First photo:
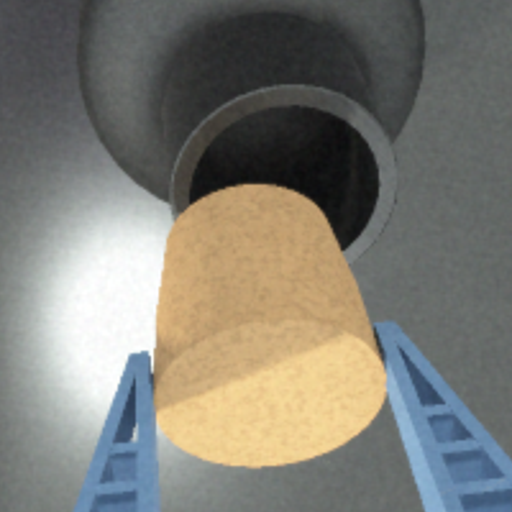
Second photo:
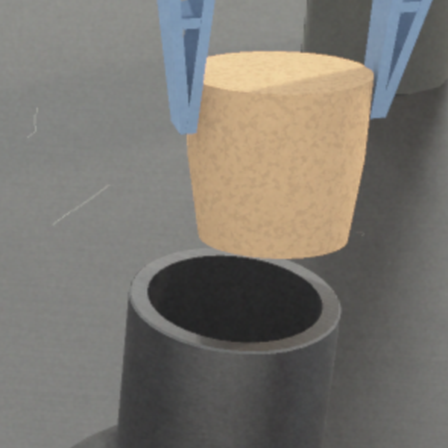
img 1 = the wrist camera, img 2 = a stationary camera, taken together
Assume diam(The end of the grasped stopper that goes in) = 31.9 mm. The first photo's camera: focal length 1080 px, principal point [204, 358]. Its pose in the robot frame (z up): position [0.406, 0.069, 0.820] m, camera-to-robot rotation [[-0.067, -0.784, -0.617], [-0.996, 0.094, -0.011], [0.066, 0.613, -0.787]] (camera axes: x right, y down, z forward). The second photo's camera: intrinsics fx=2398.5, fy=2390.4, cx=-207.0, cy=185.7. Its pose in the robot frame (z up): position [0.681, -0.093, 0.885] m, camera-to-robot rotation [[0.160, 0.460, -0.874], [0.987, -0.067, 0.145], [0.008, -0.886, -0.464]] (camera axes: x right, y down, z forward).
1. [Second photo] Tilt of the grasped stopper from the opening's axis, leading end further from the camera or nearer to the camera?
nearer
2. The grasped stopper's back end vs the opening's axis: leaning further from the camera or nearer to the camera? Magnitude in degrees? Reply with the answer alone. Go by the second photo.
11° further
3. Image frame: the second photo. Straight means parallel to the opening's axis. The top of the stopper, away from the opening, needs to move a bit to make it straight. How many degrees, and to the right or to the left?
4° to the right
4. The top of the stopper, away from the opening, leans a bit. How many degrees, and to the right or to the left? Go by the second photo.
4° to the left
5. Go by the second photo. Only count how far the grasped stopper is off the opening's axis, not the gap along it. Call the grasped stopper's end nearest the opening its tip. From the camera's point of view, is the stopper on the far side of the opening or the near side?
The far side
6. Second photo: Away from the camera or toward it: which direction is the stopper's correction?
Toward the camera.
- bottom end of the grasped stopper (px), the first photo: [248, 248]
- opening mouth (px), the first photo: [284, 194]
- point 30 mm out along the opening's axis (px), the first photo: [310, 295]
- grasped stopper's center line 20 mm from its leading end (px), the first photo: [261, 340]
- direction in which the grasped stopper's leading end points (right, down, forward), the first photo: [-0.07, -0.76, 0.65]
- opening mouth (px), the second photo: [234, 297]
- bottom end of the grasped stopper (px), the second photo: [272, 236]
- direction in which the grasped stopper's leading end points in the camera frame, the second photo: [0.02, 0.96, 0.28]
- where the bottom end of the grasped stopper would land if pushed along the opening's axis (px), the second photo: [266, 286]
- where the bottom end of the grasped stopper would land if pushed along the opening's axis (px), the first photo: [242, 215]
